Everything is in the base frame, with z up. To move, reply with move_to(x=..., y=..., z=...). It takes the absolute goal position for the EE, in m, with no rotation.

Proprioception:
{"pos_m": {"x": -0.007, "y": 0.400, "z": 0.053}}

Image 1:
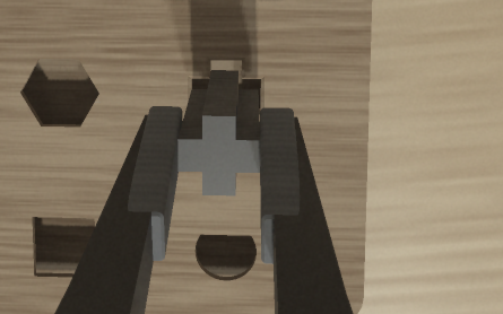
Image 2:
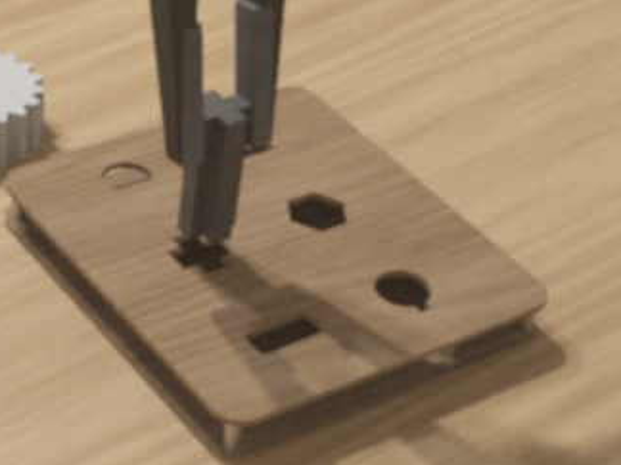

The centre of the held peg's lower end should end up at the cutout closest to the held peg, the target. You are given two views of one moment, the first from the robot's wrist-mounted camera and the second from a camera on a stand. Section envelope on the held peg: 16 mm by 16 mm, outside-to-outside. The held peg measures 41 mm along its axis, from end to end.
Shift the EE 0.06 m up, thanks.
move_to(x=-0.007, y=0.400, z=0.113)
